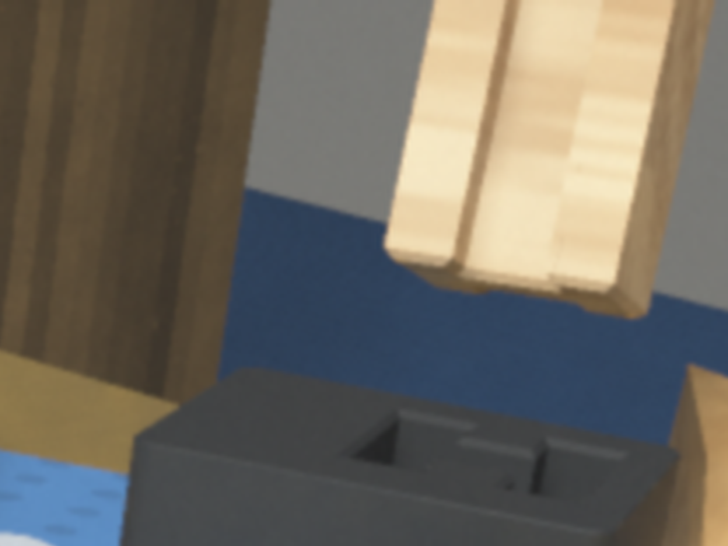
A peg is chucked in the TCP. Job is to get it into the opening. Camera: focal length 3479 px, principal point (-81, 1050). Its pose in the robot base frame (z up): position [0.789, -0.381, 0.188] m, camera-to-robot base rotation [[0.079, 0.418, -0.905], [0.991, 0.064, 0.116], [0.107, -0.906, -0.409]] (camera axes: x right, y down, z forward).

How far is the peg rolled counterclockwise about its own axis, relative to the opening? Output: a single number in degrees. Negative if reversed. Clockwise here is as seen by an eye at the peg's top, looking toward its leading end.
-1
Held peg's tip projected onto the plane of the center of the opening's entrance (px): (488, 450)
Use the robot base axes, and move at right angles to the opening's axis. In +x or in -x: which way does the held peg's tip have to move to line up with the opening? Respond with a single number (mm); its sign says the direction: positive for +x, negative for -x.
2.1
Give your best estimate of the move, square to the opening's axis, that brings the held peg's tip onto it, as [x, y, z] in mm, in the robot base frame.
[2.1, -0.9, 0.0]
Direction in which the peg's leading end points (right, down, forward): [-0.19, 0.97, 0.14]
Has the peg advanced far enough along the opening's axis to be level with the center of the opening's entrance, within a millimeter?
No
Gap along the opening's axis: 22.4 mm
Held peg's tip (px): (516, 289)
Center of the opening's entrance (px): (485, 454)
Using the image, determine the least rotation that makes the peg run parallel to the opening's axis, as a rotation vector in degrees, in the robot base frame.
[6, 15, 0]
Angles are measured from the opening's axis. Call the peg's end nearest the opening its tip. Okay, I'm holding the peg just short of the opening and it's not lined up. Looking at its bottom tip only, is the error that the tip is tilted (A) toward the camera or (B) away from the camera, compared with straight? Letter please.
A
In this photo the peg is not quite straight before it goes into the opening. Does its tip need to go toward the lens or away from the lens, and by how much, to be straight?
Away from the lens, 16°
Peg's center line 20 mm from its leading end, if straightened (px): (543, 140)
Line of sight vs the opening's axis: 77°
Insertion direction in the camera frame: [-0.11, 0.91, 0.41]
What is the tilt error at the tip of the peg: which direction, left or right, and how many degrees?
Left, 2°
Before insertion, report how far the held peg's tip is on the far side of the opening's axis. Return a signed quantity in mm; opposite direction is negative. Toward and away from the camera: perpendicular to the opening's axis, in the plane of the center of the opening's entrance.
2.2
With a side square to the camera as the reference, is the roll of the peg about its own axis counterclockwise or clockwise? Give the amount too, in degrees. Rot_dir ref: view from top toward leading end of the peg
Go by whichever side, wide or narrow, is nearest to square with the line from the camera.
11° clockwise
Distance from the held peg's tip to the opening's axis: 2.3 mm
